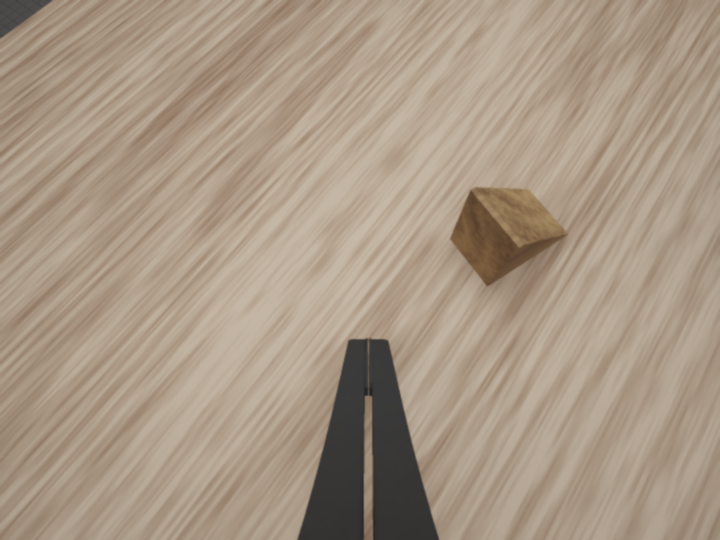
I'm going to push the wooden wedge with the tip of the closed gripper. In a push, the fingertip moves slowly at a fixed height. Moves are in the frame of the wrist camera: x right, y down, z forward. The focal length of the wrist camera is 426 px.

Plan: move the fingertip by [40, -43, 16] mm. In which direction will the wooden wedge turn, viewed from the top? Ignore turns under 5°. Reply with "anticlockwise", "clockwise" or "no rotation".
clockwise

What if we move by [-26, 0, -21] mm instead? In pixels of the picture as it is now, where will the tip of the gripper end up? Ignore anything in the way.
[291, 352]

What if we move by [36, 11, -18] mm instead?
[473, 382]

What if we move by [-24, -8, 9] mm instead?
[309, 319]
